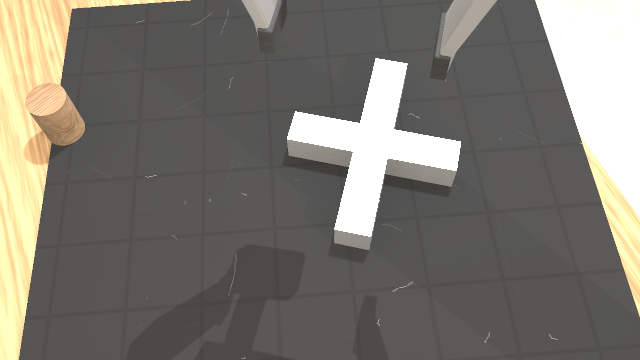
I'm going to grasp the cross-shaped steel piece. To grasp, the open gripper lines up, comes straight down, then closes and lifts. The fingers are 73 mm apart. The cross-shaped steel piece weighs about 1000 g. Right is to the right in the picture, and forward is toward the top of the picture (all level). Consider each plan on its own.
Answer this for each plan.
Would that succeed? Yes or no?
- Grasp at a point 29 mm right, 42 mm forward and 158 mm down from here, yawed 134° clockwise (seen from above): No
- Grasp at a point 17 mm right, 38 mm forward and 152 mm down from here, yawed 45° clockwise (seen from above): Yes
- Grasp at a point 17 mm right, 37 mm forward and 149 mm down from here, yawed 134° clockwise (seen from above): Yes
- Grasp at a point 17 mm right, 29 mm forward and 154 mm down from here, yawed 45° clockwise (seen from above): No
